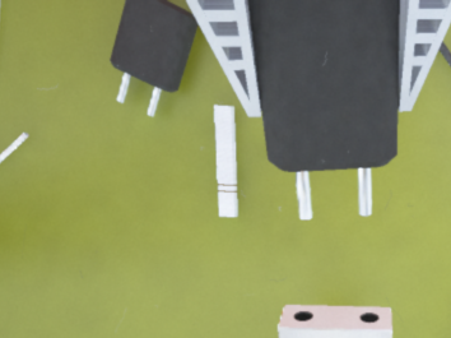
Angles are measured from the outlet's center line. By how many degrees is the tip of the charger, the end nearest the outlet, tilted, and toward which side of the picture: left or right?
2° to the right

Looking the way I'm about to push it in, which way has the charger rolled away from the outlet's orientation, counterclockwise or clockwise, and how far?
Counterclockwise, 9°.

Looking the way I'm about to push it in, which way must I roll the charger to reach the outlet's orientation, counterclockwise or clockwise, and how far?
Clockwise, 9°.

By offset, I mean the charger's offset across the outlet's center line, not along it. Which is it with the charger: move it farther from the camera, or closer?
Move it closer to the camera, 30.9 mm.

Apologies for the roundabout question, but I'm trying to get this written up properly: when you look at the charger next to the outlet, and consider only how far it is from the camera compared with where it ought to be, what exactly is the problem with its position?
It's too far from the camera

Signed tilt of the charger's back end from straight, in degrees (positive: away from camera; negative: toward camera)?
-3°
